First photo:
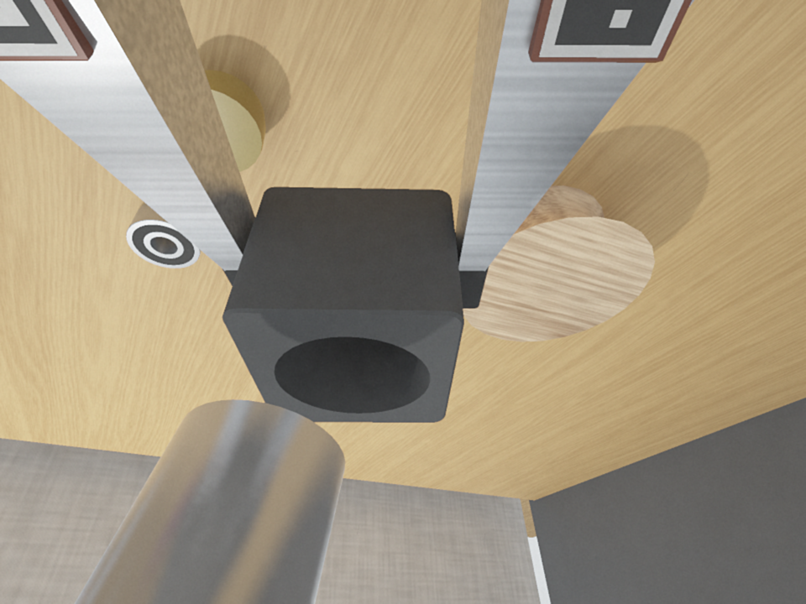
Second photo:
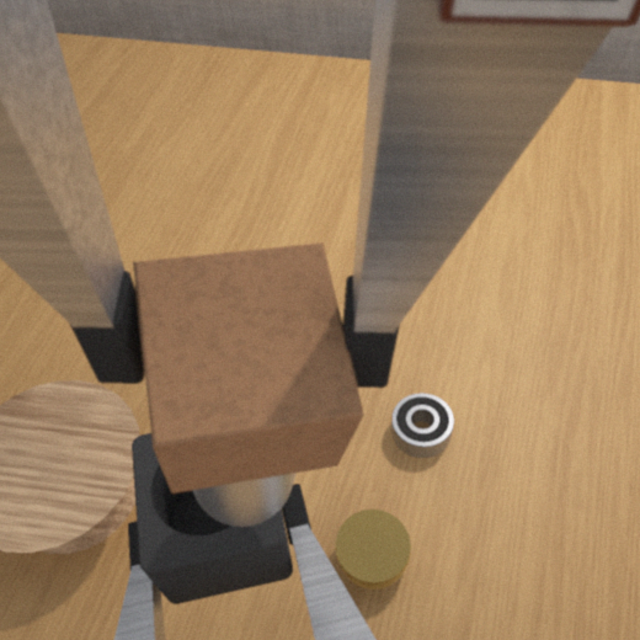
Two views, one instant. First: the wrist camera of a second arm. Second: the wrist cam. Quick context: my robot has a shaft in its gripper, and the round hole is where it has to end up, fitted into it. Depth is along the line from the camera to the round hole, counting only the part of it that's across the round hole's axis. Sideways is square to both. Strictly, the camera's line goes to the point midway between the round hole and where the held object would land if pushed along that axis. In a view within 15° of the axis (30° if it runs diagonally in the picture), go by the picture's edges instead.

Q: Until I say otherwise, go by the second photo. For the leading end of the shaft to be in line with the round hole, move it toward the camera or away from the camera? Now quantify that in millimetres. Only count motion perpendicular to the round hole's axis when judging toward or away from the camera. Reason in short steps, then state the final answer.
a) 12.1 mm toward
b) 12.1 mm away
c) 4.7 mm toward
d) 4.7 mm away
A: The second photo: tip at [242, 475], round hole at [204, 484]
The first photo: tip at [263, 452], round hole at [353, 380]
Let g be the gap along the axis, d the offset away from the second photo's camera, and s the offset to the right in the second photo
s ≈ 12.0 mm
In the second photo it looks -2.3 mm out along the axis: 0.45 g + 0.89 d - 0.05 s = -2.3
In the first photo it looks 13.9 mm out along the axis: 0.88 g + 0.46 d + 0.14 s = 13.9
Solving: g = 20.2 mm, d = -12.1 mm
So: b
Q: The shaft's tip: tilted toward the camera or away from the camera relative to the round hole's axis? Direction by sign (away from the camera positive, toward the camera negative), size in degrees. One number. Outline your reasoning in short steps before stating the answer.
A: Tip at [242, 475]
50 mm back along its center line: [243, 419]
If it were straight, that would be at [215, 383]
The difference has a component of 39.8 px toward the camera
At about 3.66 px/mm, that's 39.8 / 3.66 = 10.9 mm
Its tail end leans asin(10.9 / 50) = 13° that way, so its tip points away from the camera
So: 13
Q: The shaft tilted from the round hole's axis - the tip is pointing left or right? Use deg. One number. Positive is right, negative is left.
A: -4
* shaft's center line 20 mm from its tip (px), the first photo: [215, 574]
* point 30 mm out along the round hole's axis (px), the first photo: [340, 524]
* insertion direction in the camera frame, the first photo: [0.00, -0.77, 0.64]
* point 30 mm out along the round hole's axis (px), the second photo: [186, 441]
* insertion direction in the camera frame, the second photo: [0.03, 0.54, 0.84]
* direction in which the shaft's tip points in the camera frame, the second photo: [-0.11, 0.38, 0.92]
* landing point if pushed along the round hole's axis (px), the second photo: [250, 502]
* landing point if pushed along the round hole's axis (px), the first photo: [283, 356]
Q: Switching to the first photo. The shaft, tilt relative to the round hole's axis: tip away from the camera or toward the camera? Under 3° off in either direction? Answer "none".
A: away
